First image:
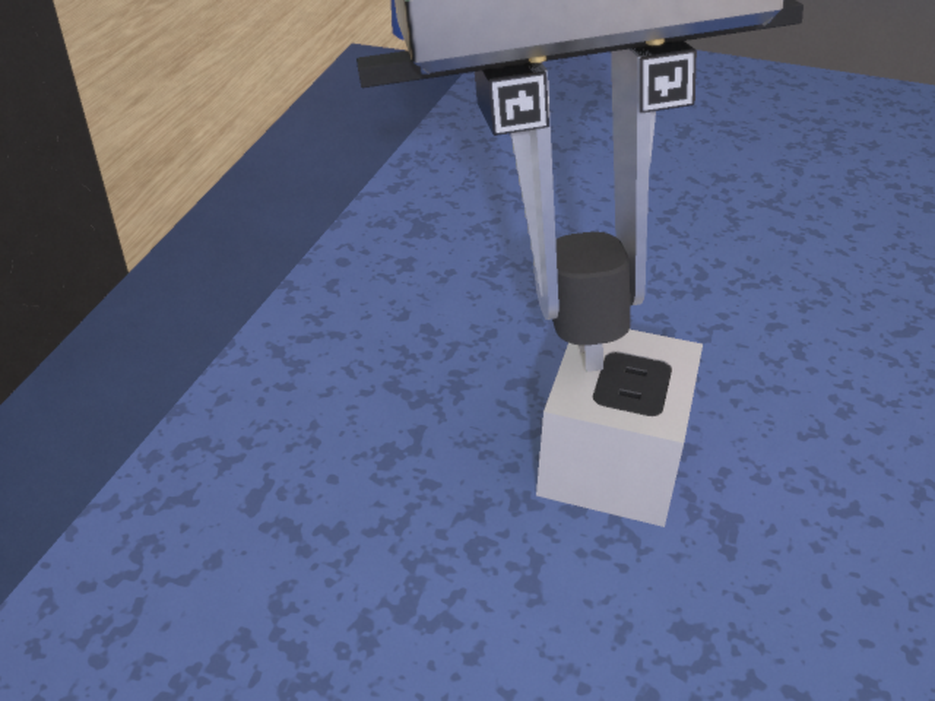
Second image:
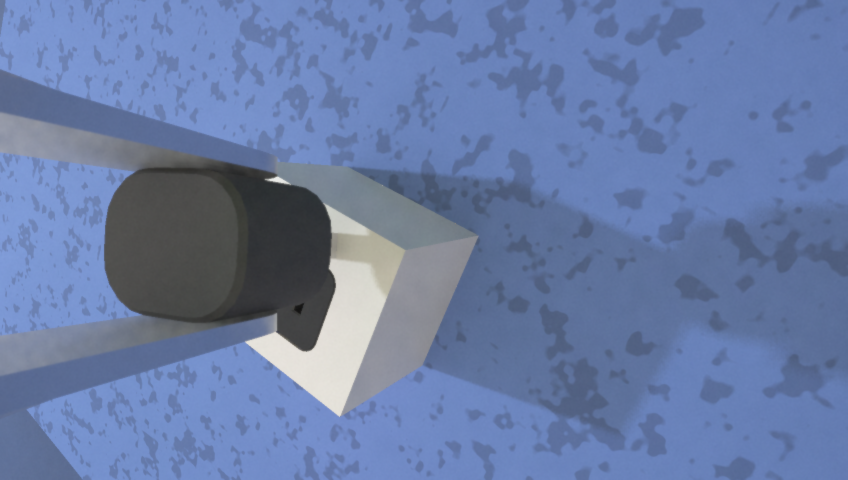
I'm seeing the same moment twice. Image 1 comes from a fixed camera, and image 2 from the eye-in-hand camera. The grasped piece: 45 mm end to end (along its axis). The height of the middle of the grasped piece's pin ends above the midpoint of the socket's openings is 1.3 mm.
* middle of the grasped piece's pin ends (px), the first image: [591, 360]
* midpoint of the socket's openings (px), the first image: [633, 382]
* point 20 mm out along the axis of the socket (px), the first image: [640, 339]
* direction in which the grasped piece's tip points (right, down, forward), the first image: [0.10, 0.83, 0.55]
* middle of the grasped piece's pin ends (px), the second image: [313, 243]
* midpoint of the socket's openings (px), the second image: [283, 289]
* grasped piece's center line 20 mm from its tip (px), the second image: [261, 243]
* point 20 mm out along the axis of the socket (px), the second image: [222, 303]
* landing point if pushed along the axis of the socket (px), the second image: [316, 243]
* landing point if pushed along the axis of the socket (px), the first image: [590, 363]

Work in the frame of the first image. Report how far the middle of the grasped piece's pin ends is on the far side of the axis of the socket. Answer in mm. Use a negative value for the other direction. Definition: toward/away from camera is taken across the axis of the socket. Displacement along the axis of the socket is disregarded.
7

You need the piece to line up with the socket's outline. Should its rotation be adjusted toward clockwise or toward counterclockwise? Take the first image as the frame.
It should be adjusted toward clockwise.

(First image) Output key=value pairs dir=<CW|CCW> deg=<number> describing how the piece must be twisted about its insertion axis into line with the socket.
dir=CW deg=23

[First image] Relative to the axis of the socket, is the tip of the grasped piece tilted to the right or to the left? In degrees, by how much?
right, 8 deg

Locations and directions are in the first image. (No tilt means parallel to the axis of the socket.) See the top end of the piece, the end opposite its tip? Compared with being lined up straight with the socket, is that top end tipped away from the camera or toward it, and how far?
Away from the camera, 6 degrees.

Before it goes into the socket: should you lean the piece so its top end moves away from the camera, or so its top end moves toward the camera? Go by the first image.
toward

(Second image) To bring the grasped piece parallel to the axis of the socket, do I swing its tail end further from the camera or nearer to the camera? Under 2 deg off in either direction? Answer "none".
further
